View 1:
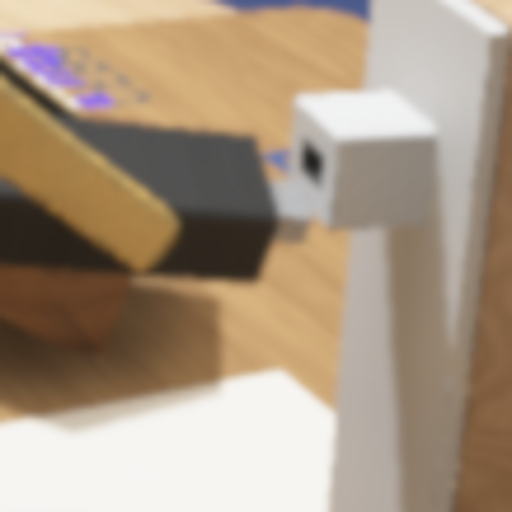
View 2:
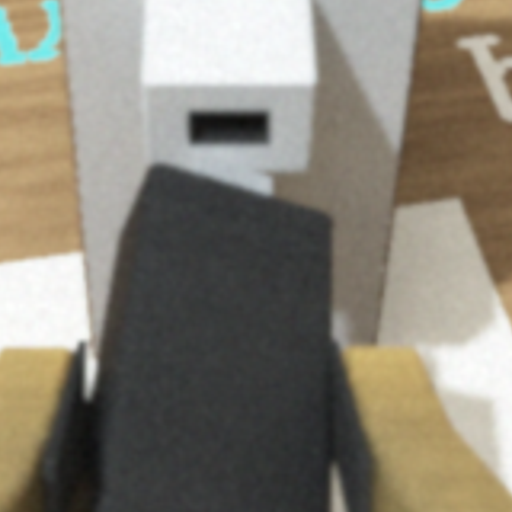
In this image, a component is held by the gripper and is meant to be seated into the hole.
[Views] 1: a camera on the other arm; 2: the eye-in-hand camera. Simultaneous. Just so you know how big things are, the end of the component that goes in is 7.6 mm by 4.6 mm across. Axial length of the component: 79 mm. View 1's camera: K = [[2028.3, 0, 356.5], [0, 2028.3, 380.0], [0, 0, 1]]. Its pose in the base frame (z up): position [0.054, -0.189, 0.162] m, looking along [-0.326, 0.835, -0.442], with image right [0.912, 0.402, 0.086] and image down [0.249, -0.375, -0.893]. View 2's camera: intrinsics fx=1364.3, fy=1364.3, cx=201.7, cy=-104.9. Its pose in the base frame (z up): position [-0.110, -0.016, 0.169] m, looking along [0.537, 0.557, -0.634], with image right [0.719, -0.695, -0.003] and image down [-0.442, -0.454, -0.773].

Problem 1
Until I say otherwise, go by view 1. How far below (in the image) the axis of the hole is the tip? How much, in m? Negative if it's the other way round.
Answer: 0.0066
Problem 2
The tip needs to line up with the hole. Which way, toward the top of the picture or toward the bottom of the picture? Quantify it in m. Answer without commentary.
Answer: up, 0.0066 m
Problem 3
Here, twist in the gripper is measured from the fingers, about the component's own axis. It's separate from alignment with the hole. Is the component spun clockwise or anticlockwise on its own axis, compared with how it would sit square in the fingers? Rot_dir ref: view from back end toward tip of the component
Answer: clockwise
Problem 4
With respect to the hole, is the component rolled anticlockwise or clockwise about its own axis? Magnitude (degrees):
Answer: clockwise, 18°
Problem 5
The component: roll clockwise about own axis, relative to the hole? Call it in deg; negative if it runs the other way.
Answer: 18
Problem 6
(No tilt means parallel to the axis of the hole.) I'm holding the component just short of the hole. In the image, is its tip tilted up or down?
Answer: Down
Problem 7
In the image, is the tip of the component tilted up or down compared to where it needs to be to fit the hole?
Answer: down
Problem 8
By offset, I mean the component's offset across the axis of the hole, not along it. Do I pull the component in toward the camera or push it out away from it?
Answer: Pull it in toward the camera, 2.7 mm.
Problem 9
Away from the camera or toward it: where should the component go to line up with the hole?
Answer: Toward it
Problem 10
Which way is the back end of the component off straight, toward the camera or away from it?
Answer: Away from the camera, by 2°.
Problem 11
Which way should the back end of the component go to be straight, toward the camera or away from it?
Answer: Toward the camera, by 2°.
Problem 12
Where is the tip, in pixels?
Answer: x=302, y=213
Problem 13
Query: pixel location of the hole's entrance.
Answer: x=312, y=163
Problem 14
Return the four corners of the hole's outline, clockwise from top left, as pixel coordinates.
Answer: x=302, y=135, x=324, y=156, x=321, y=191, x=300, y=170
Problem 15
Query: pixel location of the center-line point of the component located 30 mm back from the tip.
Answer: x=85, y=194
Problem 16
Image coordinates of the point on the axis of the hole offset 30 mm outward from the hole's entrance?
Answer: x=93, y=176
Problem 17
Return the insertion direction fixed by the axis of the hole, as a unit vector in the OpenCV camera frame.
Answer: [0.92, -0.10, 0.37]
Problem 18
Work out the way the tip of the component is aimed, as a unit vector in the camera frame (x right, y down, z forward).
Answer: [0.93, 0.05, 0.36]
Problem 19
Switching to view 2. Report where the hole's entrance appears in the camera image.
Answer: x=229, y=127
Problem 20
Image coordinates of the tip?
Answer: x=229, y=181
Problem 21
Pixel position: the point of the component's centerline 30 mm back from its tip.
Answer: x=204, y=441
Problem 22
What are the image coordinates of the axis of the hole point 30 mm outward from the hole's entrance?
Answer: x=233, y=414
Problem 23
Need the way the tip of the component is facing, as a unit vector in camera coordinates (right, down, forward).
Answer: [0.09, -0.53, 0.84]
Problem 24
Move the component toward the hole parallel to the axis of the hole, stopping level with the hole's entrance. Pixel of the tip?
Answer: x=229, y=175
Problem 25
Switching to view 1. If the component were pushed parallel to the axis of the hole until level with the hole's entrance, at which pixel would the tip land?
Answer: x=308, y=213
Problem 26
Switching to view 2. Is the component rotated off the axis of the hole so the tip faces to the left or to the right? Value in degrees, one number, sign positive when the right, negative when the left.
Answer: 5
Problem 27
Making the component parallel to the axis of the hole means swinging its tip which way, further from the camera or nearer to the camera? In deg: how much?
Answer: nearer, 7°
